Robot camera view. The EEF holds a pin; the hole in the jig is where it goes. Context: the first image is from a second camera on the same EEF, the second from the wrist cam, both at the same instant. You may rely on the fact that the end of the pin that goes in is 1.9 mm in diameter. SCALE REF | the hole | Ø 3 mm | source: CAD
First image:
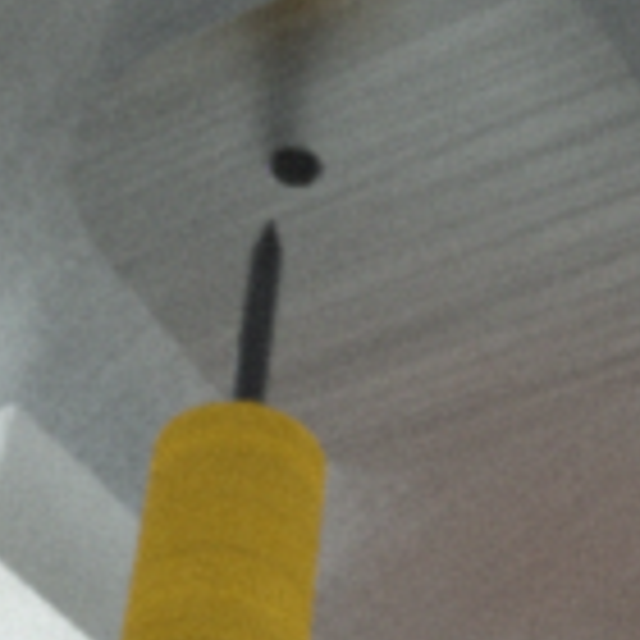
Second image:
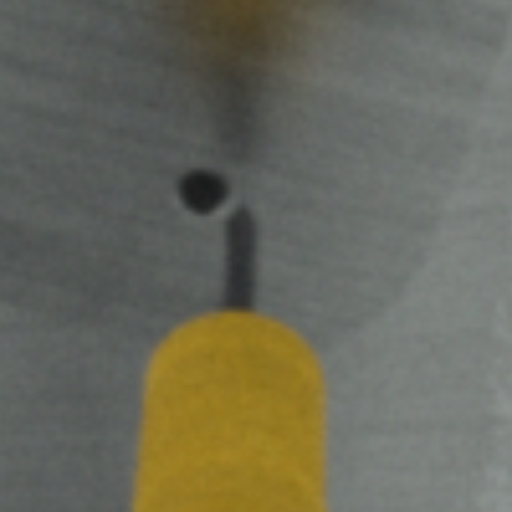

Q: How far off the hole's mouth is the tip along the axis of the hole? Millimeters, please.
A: 2.2 mm

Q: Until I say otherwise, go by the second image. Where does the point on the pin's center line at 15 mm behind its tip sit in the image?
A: (237, 344)

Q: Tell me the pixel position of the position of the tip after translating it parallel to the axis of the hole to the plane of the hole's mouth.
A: (243, 185)

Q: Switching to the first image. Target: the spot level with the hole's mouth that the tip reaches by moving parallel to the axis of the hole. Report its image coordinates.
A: (274, 197)

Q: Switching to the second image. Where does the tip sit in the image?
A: (243, 203)

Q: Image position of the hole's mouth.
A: (202, 194)

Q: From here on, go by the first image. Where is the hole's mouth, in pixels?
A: (295, 170)

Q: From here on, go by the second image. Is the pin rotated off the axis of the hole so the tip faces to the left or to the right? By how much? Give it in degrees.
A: 0°

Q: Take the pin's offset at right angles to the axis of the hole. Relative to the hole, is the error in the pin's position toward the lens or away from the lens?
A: Toward the lens

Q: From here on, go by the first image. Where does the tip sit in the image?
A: (271, 221)

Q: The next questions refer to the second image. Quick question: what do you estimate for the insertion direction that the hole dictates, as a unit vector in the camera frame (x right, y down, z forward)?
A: [0.02, -0.48, 0.88]

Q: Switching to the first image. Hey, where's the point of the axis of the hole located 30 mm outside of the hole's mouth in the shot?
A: (246, 570)

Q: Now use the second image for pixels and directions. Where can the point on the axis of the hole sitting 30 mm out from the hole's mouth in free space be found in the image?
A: (179, 501)

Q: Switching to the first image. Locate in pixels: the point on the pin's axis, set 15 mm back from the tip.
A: (246, 406)
